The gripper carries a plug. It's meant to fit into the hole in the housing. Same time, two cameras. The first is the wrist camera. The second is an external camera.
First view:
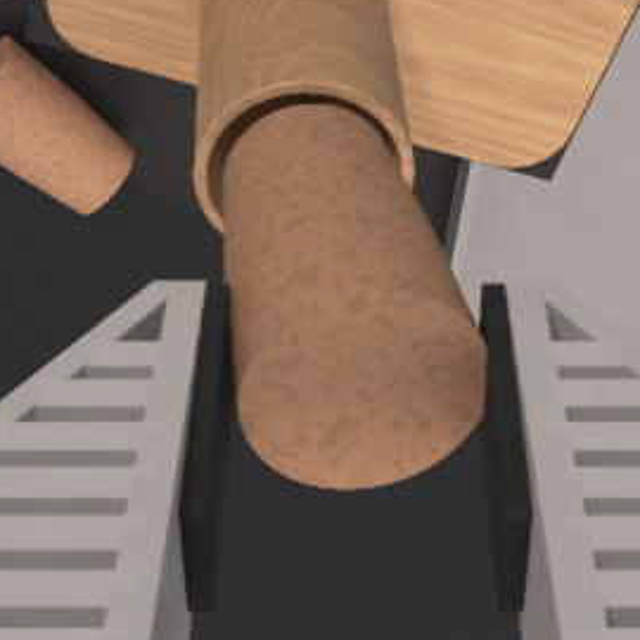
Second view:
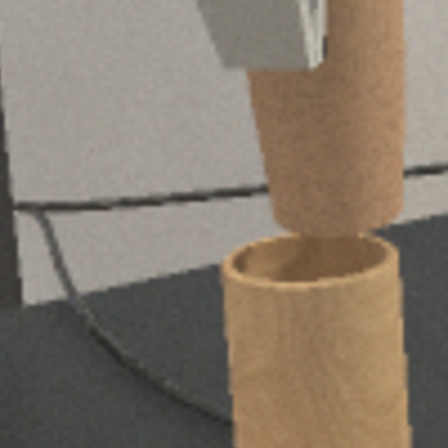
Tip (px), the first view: [307, 177]
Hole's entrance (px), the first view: [304, 177]
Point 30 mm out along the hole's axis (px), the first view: [315, 350]
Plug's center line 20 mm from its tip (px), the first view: [337, 287]
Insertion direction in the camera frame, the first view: [-0.06, -0.58, 0.81]
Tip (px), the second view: [338, 210]
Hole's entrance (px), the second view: [309, 257]
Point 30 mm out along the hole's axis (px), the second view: [294, 50]
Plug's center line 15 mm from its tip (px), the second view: [329, 110]
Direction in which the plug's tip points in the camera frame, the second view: [0.07, 0.91, 0.40]
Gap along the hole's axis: 7.1 mm
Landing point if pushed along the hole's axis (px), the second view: [341, 258]
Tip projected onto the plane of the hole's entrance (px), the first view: [304, 141]
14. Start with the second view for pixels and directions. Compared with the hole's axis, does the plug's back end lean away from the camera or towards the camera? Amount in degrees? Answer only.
6° towards
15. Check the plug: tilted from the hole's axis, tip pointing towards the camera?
No
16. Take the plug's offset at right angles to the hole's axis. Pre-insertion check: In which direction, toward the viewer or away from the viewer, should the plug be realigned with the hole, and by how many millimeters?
Away from the viewer, 1.7 mm
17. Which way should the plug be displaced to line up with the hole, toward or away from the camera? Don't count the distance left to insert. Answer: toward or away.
away
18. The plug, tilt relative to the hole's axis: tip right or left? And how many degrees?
1° right
